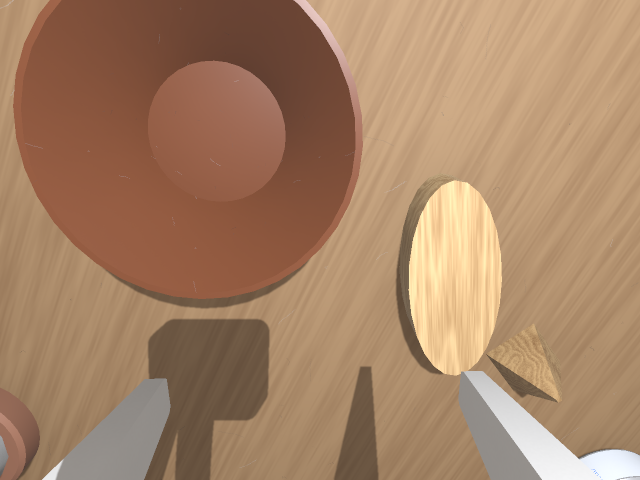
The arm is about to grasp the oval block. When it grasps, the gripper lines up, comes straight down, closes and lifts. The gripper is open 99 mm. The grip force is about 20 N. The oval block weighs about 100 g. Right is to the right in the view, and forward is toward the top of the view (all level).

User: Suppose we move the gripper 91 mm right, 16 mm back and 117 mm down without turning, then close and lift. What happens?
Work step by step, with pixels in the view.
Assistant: Open fingertips: (380, 290) and (539, 287)
Their height above the table: 34 mm
Way in: clear.
Between the pads: nothing. They close 5 mm short of it.
Answer: The fingers miss it, and close on air.

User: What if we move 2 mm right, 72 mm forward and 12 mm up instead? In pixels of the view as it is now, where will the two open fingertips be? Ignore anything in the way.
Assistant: (132, 189) and (510, 183)

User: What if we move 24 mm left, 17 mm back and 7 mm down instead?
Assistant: (112, 420) and (382, 413)
